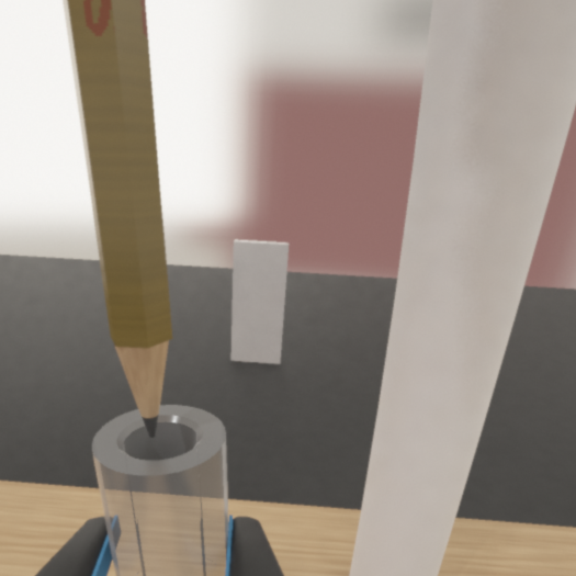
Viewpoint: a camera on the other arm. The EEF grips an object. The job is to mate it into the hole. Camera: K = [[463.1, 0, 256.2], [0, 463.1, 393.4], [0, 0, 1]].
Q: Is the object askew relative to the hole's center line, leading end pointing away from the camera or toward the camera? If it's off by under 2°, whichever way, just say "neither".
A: neither
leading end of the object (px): (152, 436)
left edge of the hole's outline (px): (122, 440)
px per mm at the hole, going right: 5.3
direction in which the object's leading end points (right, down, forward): [-0.01, 0.89, 0.45]
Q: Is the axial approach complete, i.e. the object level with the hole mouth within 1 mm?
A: yes
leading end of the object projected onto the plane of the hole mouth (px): (152, 437)
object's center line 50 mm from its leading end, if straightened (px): (117, 136)
